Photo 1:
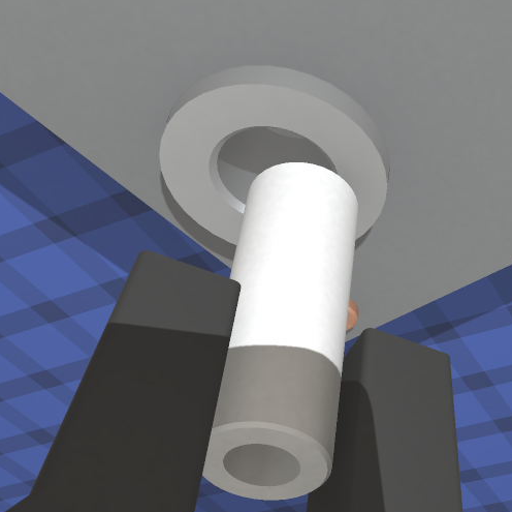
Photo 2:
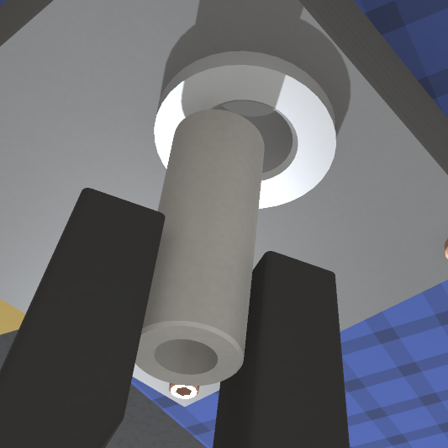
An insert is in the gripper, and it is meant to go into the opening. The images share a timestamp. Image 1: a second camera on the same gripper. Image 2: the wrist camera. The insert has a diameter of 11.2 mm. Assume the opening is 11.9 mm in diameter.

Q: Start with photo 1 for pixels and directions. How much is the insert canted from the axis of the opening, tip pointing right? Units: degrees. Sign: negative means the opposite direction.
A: -1
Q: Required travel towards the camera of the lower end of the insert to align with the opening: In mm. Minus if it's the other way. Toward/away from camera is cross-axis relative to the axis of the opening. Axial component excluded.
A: 1
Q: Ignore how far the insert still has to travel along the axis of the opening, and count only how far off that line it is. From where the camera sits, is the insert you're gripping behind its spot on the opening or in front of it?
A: Behind
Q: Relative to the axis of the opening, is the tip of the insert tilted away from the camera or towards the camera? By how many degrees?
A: Away, 3°
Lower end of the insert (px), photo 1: (303,205)
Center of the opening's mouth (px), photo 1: (274,177)
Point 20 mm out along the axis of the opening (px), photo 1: (239,330)
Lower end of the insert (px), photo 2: (219,145)
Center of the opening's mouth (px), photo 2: (246,142)
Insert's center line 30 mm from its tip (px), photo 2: (187,346)
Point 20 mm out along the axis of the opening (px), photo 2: (237,257)
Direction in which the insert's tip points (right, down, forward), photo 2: [0.00, -0.76, 0.65]
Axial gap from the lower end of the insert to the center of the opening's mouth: 2 mm
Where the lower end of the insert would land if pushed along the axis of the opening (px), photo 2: (220,133)
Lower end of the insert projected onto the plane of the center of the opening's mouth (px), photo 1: (306,190)
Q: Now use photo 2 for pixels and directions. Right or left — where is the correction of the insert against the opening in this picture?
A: Right
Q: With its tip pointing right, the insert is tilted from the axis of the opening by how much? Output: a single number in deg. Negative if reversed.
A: 2
